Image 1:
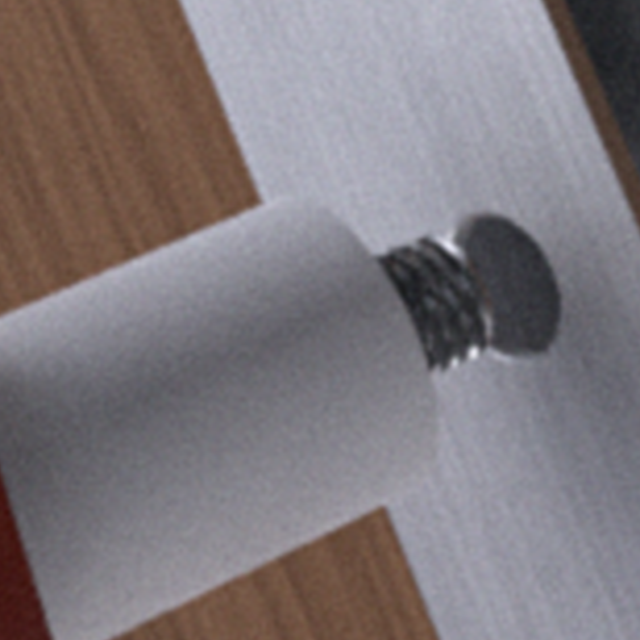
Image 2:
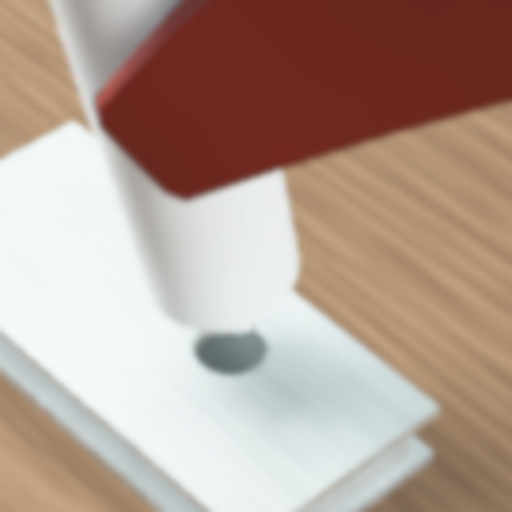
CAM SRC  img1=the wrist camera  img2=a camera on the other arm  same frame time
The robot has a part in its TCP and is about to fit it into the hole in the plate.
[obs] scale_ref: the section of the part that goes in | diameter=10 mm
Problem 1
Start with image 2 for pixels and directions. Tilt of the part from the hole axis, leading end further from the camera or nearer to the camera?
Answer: Further
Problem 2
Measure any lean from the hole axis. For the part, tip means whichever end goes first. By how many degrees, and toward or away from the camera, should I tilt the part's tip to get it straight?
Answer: 9 degrees, toward the camera.
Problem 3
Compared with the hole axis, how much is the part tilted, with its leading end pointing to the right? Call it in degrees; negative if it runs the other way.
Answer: +8
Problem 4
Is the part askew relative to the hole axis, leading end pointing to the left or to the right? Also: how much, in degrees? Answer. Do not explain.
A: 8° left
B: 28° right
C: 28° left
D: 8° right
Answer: D
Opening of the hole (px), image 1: (499, 287)
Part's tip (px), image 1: (455, 292)
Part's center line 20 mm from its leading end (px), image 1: (228, 396)
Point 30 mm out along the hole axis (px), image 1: (198, 419)
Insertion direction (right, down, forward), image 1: [0.81, -0.27, 0.52]
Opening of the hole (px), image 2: (229, 346)
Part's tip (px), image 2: (231, 310)
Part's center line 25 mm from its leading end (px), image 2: (202, 197)
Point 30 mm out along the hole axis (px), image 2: (223, 188)
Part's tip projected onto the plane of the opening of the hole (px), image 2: (232, 338)
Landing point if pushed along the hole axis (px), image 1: (507, 269)
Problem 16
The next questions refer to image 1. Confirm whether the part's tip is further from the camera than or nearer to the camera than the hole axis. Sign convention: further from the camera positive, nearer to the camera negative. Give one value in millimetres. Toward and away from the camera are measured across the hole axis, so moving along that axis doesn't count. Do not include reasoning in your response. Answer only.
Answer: -1.7
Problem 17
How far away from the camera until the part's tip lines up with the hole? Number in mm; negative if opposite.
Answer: +1.7
